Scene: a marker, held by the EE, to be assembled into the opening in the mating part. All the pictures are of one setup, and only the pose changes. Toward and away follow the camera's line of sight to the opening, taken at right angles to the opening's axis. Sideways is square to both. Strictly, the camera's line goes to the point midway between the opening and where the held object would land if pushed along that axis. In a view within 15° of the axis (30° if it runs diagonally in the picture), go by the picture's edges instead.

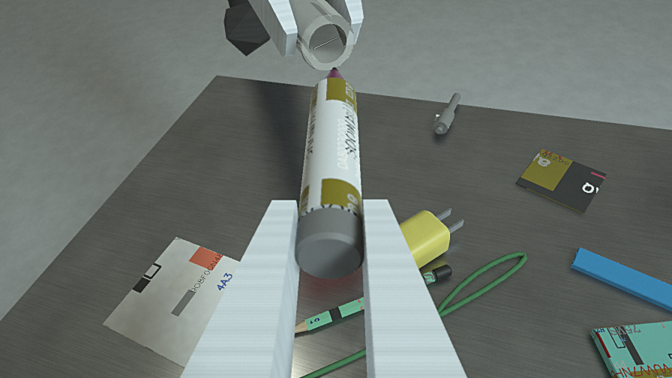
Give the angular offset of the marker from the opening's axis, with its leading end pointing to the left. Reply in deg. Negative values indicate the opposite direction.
-20
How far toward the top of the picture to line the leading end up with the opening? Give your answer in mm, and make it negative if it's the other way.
+4.2
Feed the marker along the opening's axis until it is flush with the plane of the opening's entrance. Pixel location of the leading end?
(322, 54)
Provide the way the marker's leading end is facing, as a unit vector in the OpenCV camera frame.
[0.01, -0.66, 0.75]

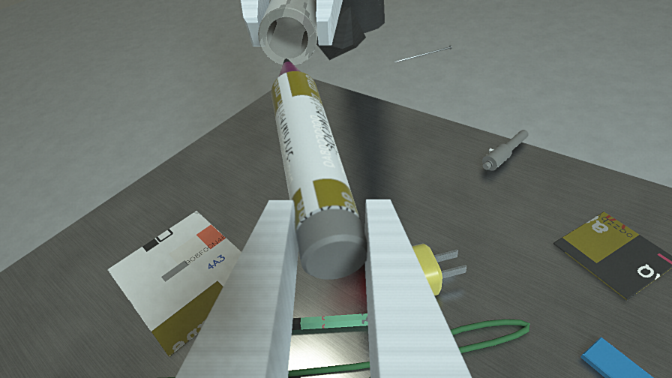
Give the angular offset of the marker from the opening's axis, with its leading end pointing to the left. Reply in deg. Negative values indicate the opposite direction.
+13
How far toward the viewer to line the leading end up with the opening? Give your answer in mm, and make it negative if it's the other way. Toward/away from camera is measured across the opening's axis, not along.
+4.1
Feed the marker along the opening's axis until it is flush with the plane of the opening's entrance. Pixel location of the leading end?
(289, 49)
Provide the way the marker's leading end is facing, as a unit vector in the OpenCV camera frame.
[-0.20, -0.68, 0.70]

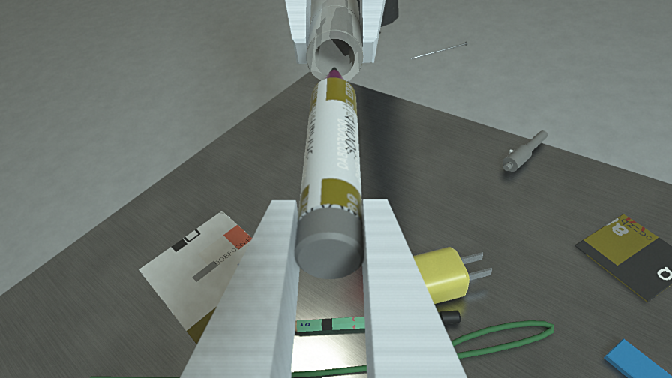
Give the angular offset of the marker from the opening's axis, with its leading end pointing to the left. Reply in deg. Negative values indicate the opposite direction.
0
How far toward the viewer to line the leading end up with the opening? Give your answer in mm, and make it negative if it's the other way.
0.0
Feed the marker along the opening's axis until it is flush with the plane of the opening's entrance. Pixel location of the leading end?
(334, 58)
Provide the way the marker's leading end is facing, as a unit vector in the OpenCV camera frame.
[0.01, -0.66, 0.75]

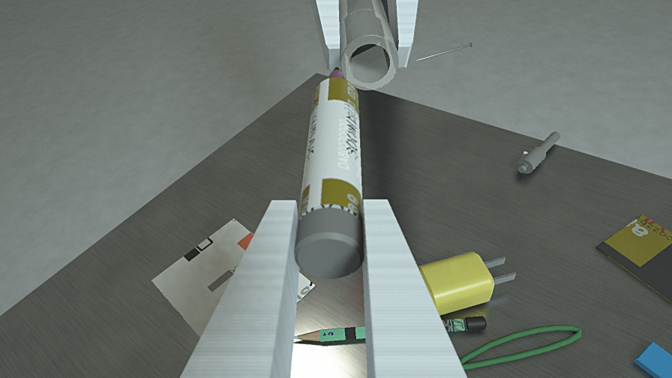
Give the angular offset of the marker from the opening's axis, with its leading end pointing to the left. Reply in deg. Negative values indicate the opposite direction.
-2
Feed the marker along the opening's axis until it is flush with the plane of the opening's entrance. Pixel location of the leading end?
(336, 65)
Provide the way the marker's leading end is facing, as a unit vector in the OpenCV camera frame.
[0.02, -0.66, 0.75]

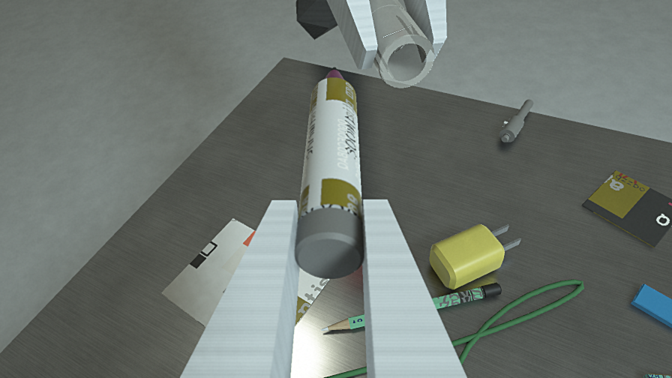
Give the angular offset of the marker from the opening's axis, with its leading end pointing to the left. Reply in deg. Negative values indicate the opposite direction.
-8
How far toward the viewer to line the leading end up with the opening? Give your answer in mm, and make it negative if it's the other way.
-14.5
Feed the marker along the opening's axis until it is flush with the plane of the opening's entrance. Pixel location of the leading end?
(334, 68)
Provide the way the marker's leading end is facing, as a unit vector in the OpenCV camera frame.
[0.01, -0.66, 0.75]

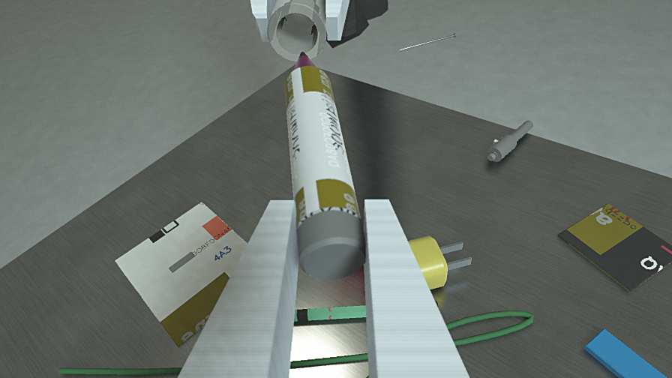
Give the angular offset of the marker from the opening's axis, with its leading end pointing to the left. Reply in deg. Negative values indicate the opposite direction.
+9
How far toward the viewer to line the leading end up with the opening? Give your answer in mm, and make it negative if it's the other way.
+2.5
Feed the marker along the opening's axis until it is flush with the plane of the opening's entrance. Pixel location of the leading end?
(304, 42)
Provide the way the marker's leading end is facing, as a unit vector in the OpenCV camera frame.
[-0.13, -0.71, 0.69]
